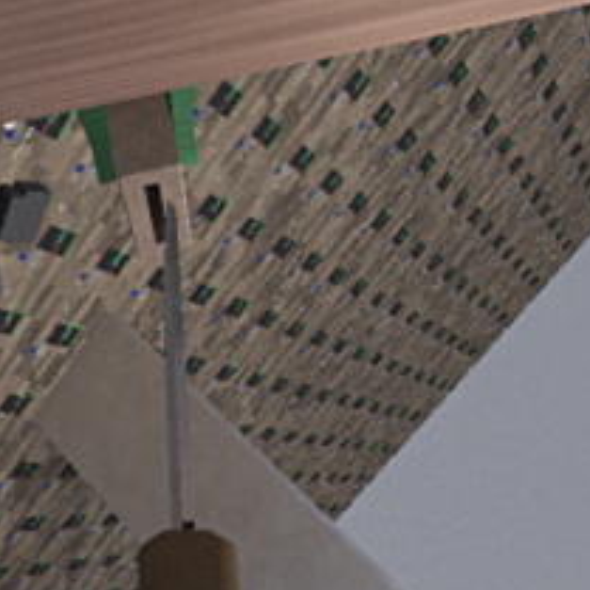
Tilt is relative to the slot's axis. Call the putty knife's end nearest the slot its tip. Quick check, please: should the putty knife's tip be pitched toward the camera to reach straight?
Yes
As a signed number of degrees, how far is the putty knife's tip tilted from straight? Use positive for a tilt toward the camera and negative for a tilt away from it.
-21°
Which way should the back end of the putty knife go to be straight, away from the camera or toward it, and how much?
Away from the camera, 21 degrees.
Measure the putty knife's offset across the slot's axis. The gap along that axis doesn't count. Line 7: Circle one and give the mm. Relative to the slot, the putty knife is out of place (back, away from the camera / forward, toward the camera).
Forward, toward the camera, 15.4 mm
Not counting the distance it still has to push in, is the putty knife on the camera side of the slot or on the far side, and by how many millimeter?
On the camera side, 15.4 mm.
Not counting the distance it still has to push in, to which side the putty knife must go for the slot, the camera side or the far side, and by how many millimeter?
To the far side, 15.4 mm.
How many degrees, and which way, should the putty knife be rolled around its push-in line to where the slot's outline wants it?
10° counterclockwise.
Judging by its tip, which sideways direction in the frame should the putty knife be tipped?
Left
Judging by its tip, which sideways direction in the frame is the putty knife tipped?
Right
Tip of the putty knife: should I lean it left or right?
Left.
